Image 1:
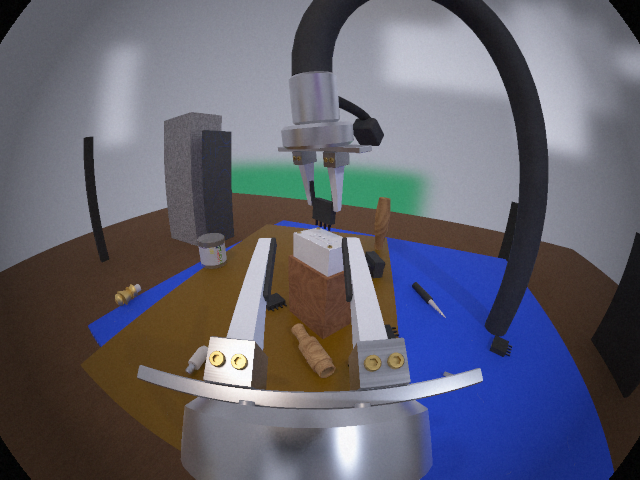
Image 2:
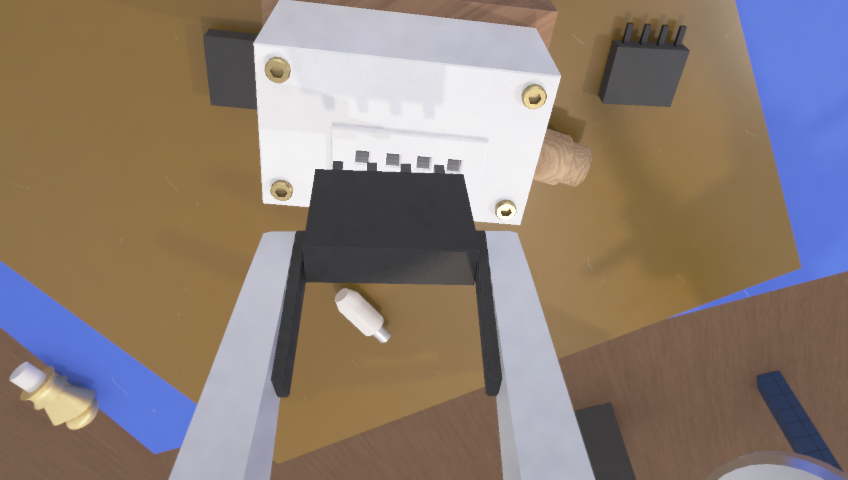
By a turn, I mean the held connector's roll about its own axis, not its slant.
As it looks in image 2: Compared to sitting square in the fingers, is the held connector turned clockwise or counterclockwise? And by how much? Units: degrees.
Clockwise, 4°
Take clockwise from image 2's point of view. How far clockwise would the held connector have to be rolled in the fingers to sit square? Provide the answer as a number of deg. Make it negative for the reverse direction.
-4
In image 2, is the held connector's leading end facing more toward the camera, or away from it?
Away
